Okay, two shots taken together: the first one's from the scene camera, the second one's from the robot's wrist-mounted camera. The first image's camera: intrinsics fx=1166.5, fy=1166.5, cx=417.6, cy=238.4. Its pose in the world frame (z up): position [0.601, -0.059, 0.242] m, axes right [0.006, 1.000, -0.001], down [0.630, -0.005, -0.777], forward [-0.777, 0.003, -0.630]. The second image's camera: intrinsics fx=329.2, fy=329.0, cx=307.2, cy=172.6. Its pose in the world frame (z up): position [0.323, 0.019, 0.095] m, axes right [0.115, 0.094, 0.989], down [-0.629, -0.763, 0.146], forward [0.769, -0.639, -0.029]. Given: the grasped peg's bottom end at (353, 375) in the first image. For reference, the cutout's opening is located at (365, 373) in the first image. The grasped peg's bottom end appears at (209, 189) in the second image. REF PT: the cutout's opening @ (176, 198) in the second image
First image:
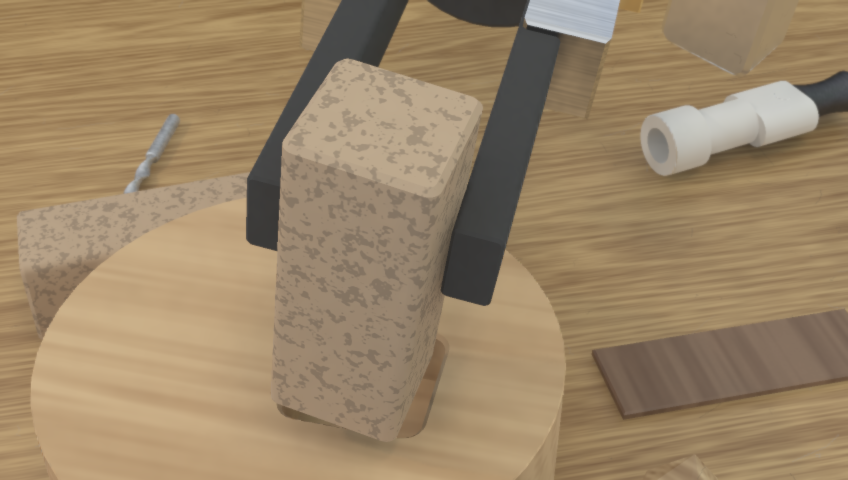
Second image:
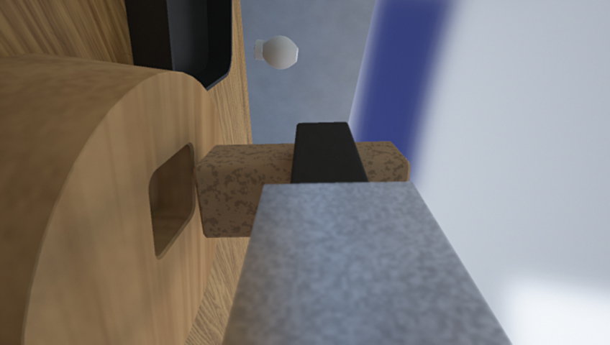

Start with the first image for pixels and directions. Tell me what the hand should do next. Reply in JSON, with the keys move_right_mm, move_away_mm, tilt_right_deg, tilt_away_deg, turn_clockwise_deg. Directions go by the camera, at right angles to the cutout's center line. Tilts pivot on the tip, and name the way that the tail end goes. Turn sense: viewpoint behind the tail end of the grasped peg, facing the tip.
{"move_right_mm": 2.7, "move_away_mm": 9.3, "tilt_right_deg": -6, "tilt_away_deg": 7, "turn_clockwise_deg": -5}
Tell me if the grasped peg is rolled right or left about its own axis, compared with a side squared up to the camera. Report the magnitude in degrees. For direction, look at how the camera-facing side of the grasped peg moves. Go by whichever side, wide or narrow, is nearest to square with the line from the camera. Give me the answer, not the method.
15° left
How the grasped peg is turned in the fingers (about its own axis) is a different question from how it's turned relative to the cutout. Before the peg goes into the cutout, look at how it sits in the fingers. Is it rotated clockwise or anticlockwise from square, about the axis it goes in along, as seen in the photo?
It's rotated clockwise from square.
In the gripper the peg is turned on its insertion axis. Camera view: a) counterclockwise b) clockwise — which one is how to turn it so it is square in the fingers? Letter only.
a
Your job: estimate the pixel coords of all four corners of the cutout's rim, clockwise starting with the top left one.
(318, 315), (449, 337), (417, 438), (275, 412)
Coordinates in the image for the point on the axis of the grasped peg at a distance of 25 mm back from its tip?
(362, 303)
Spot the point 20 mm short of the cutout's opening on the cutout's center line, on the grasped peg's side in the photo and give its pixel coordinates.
(362, 311)
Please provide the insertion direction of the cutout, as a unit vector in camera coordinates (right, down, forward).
[0.00, 0.78, 0.63]
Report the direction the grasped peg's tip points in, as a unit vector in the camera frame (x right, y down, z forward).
[-0.12, 0.69, 0.71]
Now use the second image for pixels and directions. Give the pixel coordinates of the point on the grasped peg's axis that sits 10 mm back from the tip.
(233, 188)
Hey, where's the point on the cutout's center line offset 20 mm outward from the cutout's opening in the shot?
(228, 206)
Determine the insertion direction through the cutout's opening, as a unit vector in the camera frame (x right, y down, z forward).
[-0.99, -0.15, 0.03]
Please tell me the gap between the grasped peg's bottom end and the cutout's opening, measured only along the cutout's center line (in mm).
9
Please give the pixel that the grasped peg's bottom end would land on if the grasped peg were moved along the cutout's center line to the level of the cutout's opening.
(187, 185)
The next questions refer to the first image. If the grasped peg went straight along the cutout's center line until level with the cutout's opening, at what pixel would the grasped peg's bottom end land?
(354, 403)
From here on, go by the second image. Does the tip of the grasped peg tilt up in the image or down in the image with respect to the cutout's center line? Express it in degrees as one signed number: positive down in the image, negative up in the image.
10
